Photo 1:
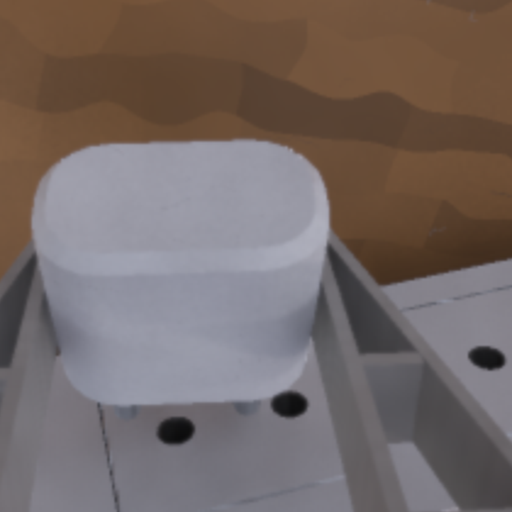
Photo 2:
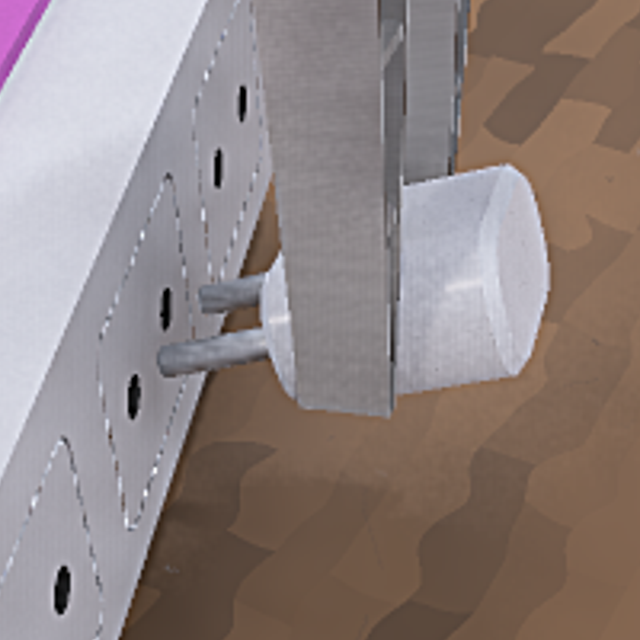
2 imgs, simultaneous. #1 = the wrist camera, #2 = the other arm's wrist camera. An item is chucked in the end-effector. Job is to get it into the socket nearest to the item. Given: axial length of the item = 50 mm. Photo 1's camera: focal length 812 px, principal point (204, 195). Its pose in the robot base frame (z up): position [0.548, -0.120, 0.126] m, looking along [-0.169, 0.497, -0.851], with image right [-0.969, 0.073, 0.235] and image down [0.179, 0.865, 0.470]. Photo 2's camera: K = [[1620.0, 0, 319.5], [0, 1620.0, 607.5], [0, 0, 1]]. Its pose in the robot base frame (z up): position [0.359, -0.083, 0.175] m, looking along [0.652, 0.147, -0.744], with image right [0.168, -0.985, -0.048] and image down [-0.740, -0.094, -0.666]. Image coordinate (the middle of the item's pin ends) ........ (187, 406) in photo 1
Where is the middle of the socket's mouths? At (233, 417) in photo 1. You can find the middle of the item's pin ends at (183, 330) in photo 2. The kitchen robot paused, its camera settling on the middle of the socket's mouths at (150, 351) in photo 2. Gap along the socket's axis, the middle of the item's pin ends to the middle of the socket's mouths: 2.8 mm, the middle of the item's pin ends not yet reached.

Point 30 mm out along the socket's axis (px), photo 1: (221, 263)
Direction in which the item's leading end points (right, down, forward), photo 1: [0.00, 0.69, 0.73]
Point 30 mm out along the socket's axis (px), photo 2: (365, 367)
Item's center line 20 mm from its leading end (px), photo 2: (313, 305)
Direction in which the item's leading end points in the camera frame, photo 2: [-0.93, 0.11, 0.36]
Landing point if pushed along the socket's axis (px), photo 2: (163, 329)
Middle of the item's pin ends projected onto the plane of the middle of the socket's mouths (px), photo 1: (188, 419)
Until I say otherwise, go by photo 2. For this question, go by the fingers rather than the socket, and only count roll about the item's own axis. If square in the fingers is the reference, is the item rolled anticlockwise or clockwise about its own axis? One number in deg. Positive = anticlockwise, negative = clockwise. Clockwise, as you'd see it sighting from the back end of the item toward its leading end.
0
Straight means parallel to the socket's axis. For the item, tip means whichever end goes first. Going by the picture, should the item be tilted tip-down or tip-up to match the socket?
tip-up
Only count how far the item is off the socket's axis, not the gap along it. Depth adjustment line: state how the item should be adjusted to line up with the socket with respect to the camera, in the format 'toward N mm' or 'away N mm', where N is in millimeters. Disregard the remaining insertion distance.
toward 6 mm
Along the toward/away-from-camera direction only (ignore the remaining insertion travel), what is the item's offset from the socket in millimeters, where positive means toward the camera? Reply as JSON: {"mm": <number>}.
{"mm": -6}
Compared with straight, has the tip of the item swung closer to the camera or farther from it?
farther
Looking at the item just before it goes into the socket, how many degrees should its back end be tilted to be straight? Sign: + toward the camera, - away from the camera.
-11°
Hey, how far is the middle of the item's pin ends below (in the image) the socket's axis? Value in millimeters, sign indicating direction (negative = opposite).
-3
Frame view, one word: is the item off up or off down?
up
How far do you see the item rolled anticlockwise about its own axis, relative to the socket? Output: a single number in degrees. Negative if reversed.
-12
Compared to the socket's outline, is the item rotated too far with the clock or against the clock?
with
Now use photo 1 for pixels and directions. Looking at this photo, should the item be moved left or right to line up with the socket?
It should be moved right.
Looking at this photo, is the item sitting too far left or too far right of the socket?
It's sitting too far left.
